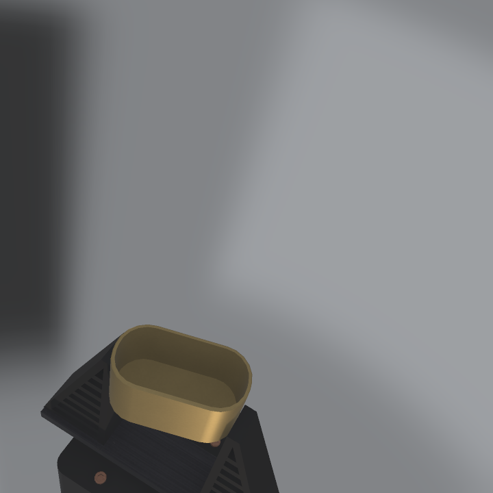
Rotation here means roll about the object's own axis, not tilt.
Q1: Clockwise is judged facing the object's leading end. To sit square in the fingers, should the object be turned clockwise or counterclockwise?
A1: Clockwise
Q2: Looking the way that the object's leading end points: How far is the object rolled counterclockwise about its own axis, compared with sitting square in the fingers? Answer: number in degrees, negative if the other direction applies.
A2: -15.7
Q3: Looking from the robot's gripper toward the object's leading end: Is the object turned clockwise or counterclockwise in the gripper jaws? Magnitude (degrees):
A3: 15.7° clockwise
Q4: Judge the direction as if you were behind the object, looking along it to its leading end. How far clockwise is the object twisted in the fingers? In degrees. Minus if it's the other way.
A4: 15.7
